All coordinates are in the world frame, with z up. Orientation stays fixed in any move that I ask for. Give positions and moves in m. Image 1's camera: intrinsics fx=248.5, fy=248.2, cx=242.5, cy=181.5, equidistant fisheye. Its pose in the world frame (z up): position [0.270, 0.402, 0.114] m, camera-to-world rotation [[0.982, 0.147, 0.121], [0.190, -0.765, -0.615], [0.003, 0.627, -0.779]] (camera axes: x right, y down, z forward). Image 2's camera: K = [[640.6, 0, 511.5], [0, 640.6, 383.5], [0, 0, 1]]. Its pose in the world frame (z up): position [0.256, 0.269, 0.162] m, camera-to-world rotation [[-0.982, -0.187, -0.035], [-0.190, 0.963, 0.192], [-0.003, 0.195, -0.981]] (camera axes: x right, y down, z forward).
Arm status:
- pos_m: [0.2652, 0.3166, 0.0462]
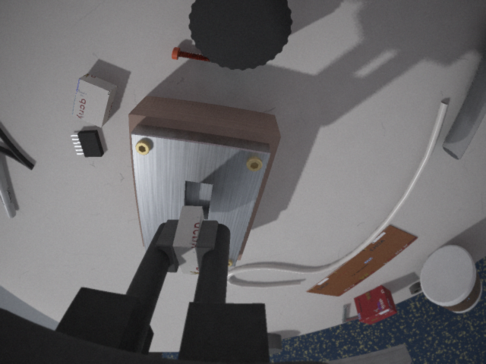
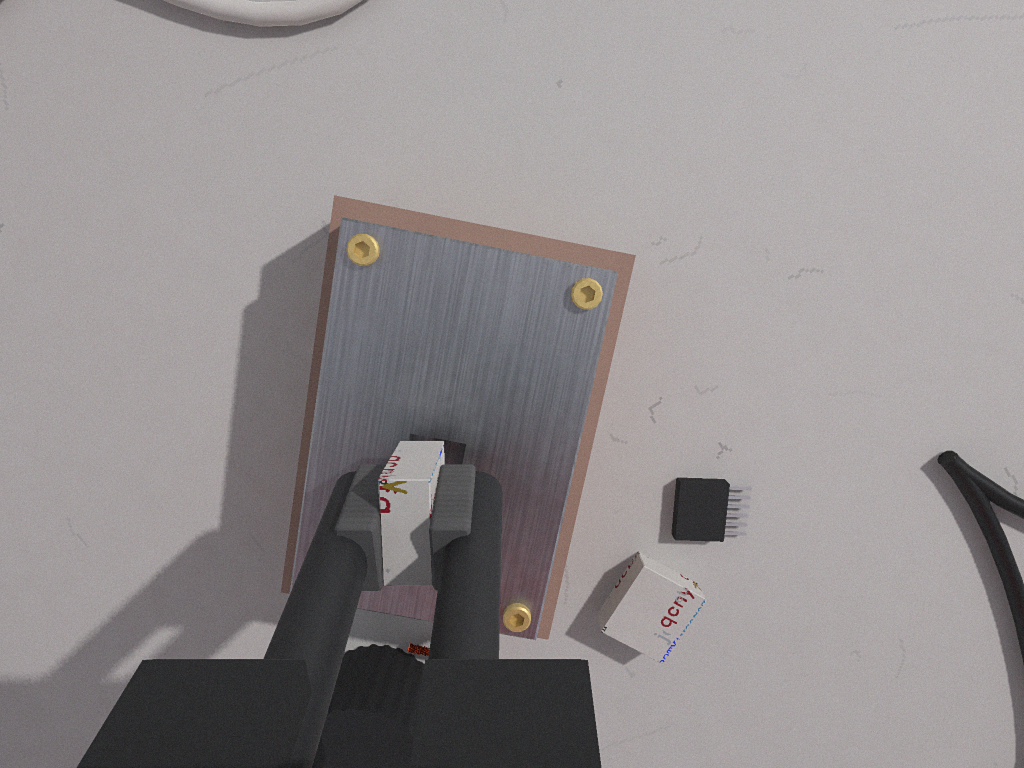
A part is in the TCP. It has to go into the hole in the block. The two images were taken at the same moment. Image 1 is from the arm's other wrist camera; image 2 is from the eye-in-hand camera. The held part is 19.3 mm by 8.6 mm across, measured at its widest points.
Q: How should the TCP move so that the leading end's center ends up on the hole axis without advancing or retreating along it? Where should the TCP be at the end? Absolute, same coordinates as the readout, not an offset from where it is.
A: [0.2646, 0.3204, 0.0462]
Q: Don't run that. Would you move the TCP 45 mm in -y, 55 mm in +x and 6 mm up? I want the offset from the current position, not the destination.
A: [0.0550, -0.0450, 0.0060]
